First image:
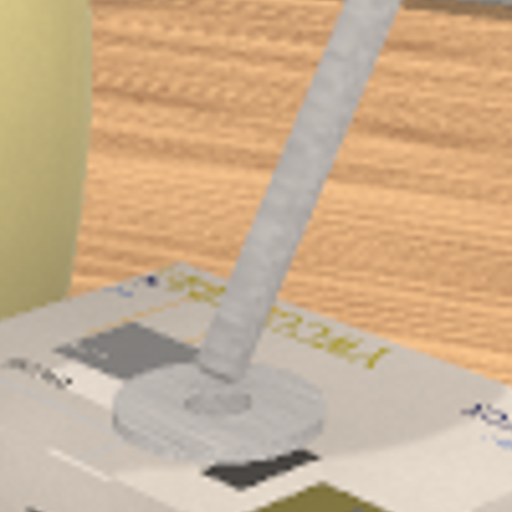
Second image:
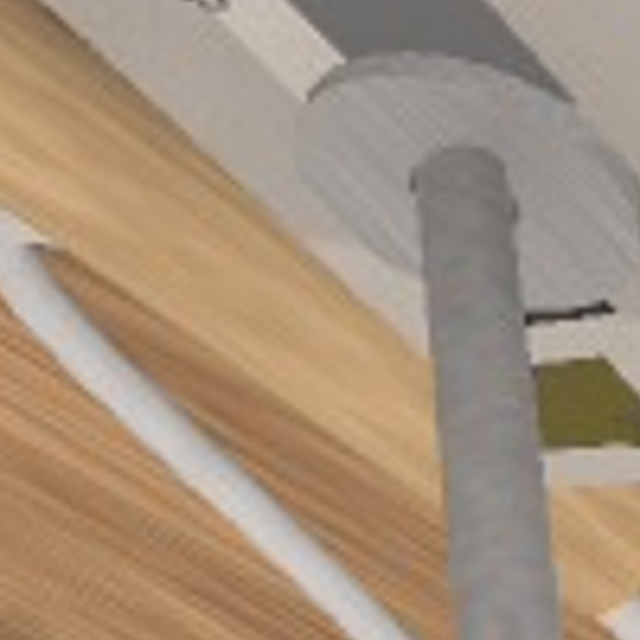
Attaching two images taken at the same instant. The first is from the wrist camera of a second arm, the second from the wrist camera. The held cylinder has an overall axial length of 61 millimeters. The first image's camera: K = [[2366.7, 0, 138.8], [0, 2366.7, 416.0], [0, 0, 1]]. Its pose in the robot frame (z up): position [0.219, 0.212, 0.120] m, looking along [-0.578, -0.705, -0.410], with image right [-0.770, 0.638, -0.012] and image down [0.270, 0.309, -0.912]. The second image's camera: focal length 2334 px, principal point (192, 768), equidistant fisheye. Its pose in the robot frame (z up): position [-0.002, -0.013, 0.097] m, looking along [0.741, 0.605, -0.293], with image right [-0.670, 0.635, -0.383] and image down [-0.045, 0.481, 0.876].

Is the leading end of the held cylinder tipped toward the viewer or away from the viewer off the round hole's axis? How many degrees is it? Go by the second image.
17 degrees away
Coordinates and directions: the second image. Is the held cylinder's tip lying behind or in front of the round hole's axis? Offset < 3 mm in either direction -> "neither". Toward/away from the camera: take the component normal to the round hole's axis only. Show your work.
The second image: leading end at (459, 167), round hole at (464, 199)
The first image: leading end at (215, 376), round hole at (218, 402)
Let g be the gap along the axis, d the offset away from the second image's camera, and s the offset to the right in the second image
s ≈ -0.9 mm
In the second image it looks -1.5 mm out along the axis: 0.84 g + 0.54 d = -1.5
In the first image it looks 2.5 mm out along the axis: 0.91 g - 0.4 d - 0.06 s = 2.5
Solving: g = 0.9 mm, d = -4.1 mm
So: In front
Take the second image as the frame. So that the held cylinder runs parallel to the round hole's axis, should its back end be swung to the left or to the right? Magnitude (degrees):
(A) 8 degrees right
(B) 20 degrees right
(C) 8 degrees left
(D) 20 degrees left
D
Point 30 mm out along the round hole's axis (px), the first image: (219, 98)
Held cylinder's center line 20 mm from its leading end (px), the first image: (295, 185)
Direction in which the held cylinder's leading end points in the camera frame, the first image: [-0.38, 0.91, 0.18]
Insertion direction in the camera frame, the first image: [0.01, 0.91, 0.41]
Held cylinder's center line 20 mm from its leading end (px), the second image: (490, 453)
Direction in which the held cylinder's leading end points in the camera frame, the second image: [0.00, -0.85, 0.53]
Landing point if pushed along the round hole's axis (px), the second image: (464, 155)
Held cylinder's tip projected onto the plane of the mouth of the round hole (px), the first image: (215, 384)
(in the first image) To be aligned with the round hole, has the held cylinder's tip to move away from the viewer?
No
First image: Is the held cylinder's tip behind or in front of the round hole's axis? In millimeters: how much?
4.2 mm behind
